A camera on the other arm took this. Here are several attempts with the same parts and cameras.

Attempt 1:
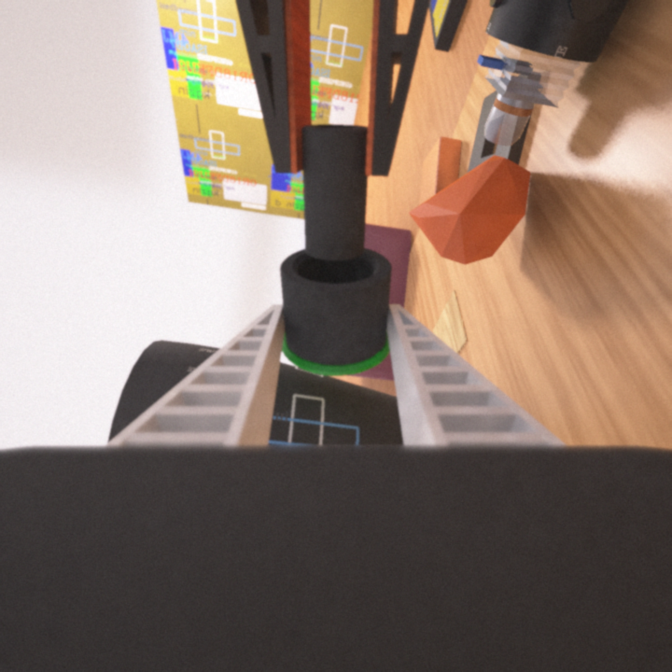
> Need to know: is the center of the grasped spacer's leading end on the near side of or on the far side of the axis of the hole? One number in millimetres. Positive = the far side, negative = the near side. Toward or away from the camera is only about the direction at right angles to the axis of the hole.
4.5

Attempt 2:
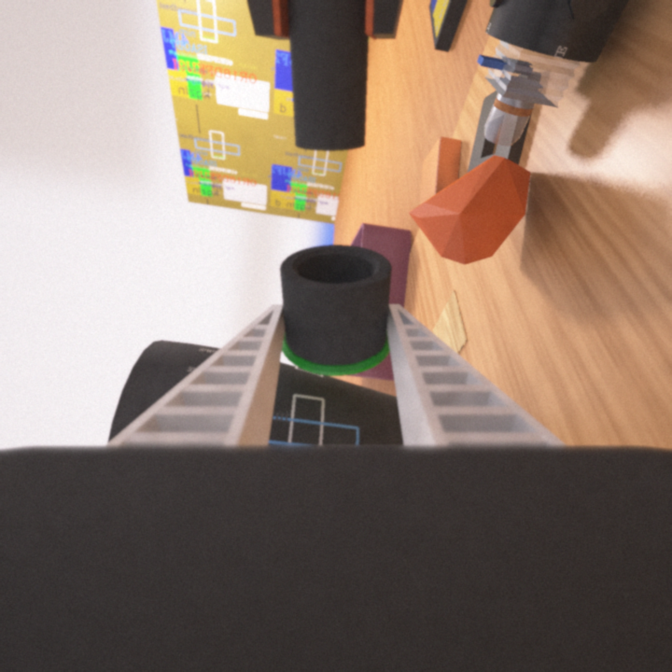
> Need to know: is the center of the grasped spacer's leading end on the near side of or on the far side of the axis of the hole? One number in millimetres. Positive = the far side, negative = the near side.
1.9
